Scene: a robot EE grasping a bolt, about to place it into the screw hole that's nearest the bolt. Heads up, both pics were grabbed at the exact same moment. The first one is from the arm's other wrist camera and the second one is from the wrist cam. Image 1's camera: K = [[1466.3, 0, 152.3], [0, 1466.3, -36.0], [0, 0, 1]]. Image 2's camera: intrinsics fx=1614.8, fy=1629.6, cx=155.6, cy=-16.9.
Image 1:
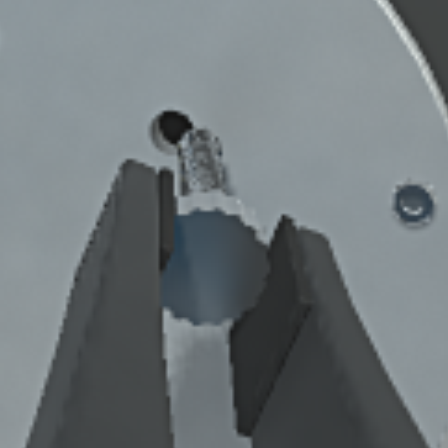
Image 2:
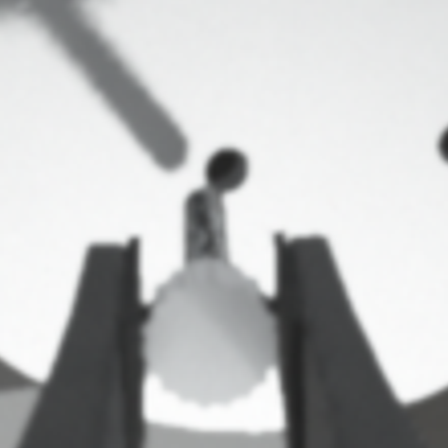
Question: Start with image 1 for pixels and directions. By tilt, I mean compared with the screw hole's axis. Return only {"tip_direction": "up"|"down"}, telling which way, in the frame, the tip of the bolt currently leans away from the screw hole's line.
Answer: {"tip_direction": "up"}
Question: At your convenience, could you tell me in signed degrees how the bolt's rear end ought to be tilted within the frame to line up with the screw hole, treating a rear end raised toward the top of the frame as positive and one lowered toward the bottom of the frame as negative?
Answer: +6°
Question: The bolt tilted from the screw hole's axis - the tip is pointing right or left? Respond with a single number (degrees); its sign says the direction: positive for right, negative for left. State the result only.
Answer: -13
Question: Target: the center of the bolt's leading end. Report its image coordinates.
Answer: (199, 146)
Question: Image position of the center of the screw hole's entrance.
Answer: (172, 132)
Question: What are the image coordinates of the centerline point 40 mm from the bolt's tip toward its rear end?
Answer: (206, 259)
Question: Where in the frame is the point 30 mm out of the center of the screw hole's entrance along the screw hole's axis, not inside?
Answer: (120, 182)
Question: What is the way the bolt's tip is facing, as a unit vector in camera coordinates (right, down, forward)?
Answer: [0.01, -0.20, 0.98]
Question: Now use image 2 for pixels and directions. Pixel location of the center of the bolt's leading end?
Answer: (203, 206)
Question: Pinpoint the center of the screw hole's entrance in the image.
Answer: (227, 170)
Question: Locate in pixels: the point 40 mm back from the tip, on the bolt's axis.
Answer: (210, 336)
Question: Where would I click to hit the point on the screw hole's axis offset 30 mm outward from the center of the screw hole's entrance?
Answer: (297, 250)
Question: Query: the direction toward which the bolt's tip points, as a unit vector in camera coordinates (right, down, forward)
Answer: [0.01, -0.20, 0.98]
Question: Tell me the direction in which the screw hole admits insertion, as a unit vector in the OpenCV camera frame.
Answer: [-0.23, -0.20, 0.95]
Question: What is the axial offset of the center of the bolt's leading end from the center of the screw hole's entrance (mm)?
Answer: 7.1 mm
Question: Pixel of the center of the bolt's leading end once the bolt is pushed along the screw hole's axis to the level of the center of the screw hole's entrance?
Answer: (189, 188)
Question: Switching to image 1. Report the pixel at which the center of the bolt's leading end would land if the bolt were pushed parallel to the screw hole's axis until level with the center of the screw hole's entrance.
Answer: (209, 135)
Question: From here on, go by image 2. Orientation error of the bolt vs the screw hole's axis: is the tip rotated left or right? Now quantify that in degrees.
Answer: right, 14°
